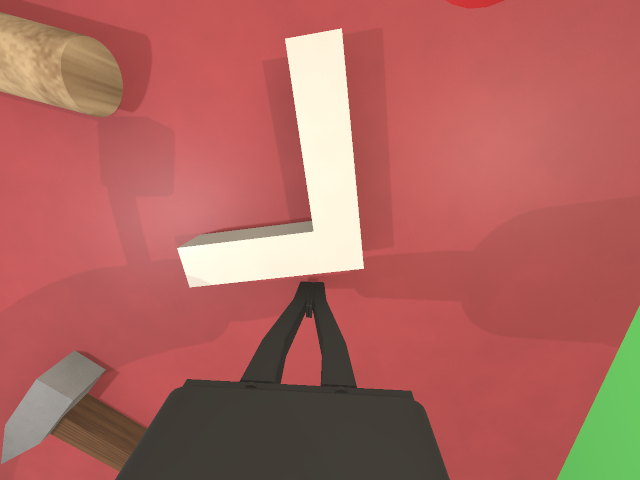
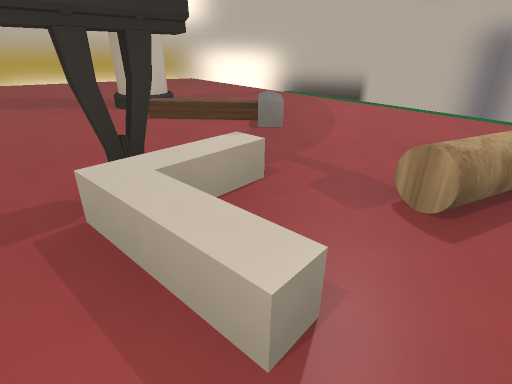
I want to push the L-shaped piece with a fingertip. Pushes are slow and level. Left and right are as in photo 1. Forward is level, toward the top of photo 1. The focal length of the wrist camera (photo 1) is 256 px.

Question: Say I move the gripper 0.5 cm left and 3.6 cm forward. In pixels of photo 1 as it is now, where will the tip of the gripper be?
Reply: [304, 238]

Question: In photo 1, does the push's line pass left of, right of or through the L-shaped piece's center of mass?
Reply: Through it

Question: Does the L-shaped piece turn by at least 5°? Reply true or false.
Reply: false

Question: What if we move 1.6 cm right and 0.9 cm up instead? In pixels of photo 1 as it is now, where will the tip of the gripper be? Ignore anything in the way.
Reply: [334, 294]
